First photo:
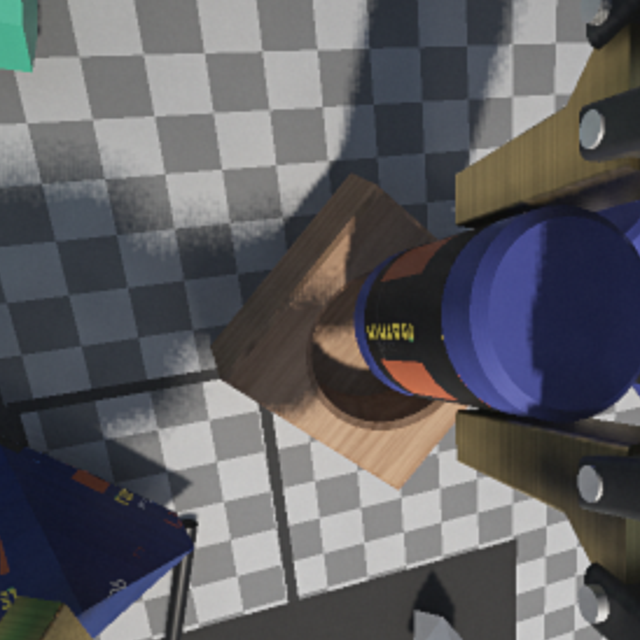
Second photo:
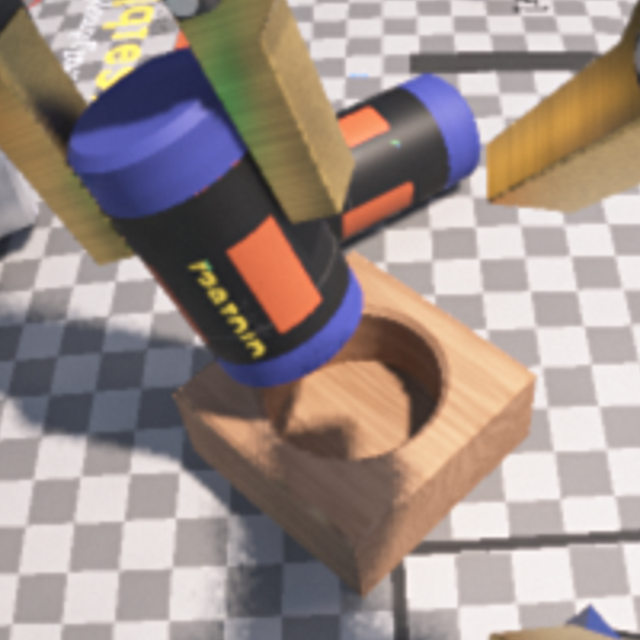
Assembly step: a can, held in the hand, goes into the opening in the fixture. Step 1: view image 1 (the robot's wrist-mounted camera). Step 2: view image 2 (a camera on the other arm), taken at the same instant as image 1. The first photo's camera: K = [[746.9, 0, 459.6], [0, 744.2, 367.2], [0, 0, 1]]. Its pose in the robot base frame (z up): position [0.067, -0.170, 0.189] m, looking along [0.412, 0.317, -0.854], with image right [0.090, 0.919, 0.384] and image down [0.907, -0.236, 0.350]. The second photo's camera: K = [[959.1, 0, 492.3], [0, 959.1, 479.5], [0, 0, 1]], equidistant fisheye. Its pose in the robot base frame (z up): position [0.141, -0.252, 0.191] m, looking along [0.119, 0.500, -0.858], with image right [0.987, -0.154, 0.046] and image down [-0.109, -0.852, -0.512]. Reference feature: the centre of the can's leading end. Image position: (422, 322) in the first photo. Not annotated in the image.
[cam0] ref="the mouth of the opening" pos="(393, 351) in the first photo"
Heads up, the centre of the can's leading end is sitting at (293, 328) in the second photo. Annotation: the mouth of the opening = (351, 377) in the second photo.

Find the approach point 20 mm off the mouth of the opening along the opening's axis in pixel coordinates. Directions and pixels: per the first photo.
(420, 381)
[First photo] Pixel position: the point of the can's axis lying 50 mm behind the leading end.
(535, 316)
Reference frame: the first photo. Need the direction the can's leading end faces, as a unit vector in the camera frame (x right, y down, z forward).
[-0.42, -0.03, 0.91]
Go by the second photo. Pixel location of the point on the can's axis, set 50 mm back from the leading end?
(176, 148)
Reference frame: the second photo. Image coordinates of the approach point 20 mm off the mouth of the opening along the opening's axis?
(344, 317)
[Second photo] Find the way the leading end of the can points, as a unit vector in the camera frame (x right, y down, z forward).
[0.27, 0.52, 0.81]
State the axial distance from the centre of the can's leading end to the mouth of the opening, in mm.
13.5 mm
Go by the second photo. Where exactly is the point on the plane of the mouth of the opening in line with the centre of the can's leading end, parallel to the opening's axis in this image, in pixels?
(300, 368)
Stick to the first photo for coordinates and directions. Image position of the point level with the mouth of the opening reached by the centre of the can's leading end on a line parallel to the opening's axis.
(403, 306)
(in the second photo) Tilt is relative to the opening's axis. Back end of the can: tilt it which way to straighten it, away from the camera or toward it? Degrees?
Toward the camera, 6.4°
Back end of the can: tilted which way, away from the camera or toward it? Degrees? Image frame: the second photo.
Away from the camera, 6.4°
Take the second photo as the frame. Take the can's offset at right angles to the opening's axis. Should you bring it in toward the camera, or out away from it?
In toward the camera
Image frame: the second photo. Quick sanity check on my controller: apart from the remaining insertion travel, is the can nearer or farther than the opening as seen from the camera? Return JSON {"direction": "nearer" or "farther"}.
{"direction": "farther"}
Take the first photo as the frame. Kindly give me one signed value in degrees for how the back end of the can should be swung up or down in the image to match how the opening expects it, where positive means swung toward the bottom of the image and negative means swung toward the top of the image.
+18.3°
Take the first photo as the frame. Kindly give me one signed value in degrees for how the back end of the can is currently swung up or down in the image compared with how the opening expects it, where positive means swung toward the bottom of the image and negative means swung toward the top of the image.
-18.3°
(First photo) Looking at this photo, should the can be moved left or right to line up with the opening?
It should be moved left.
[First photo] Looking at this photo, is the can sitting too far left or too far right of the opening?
It's sitting too far right.
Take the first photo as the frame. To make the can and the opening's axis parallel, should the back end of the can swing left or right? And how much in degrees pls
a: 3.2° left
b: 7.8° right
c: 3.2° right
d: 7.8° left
a
